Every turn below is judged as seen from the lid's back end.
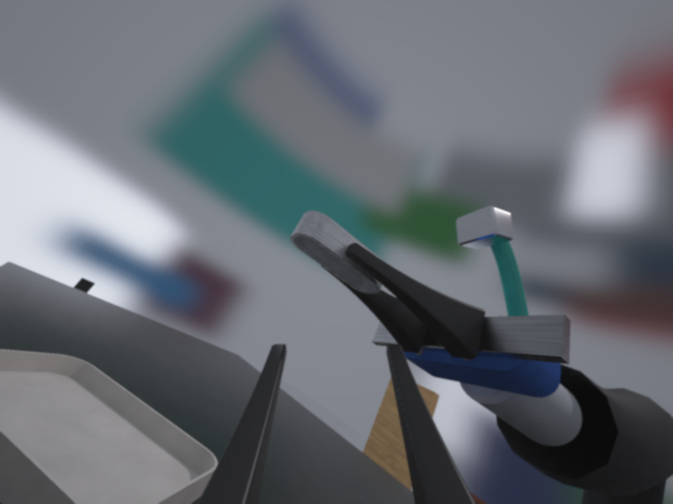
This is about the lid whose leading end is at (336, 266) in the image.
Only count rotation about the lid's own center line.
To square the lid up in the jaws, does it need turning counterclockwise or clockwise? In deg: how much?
clockwise, 4 deg
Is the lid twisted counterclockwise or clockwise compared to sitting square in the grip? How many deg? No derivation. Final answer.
counterclockwise, 4 deg
